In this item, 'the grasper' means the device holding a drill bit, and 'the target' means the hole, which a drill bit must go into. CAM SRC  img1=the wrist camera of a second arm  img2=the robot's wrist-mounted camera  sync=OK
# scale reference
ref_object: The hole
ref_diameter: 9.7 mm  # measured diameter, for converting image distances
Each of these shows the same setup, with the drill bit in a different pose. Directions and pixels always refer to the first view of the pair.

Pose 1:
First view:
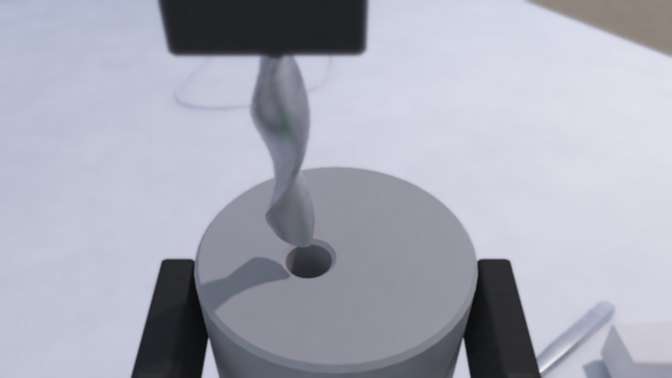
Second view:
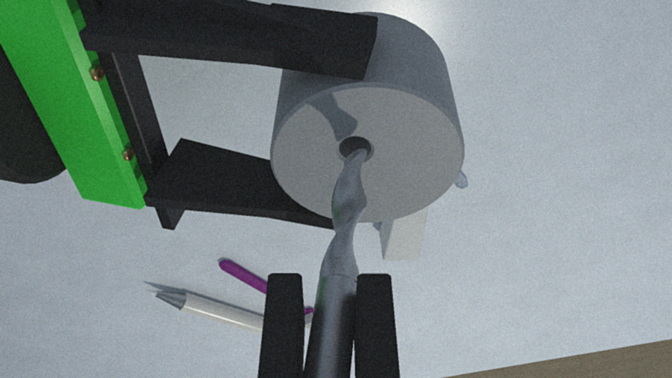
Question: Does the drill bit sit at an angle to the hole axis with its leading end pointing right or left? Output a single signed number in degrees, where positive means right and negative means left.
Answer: 0.5

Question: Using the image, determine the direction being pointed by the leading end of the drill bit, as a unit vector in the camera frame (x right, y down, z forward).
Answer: [0.00, 0.72, 0.69]

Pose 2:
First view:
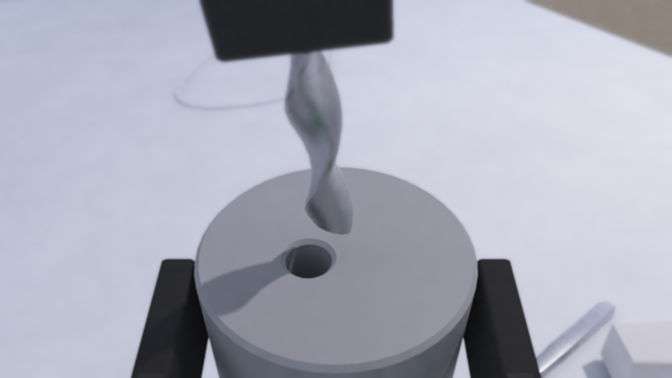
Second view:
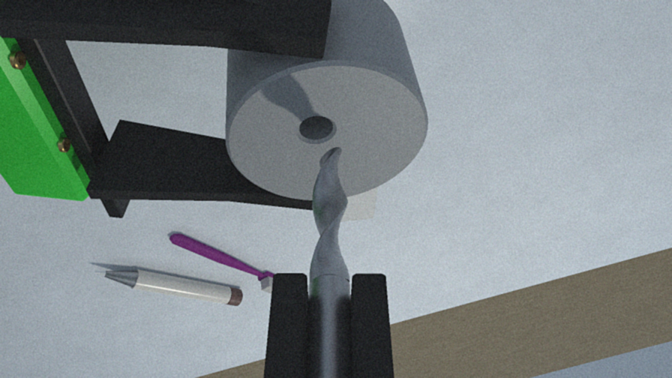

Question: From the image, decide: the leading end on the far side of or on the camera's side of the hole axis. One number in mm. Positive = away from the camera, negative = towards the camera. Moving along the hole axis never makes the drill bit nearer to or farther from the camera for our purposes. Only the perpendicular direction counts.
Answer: 3

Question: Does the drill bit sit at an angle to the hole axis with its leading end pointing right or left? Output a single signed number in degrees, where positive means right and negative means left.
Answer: 5.8

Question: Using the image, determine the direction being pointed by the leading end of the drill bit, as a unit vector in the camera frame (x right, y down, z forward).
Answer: [0.10, 0.71, 0.70]

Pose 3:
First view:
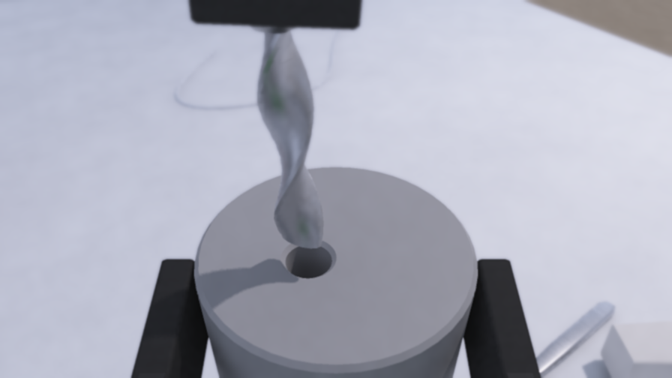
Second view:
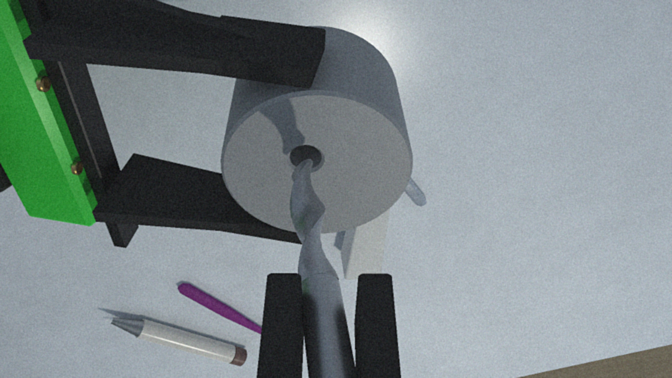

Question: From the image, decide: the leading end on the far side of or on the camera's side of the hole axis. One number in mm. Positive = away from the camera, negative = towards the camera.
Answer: -1

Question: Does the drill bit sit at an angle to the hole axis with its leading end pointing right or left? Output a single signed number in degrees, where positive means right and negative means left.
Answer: 2.6

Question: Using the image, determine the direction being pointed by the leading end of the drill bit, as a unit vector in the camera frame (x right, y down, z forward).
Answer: [0.05, 0.85, 0.53]
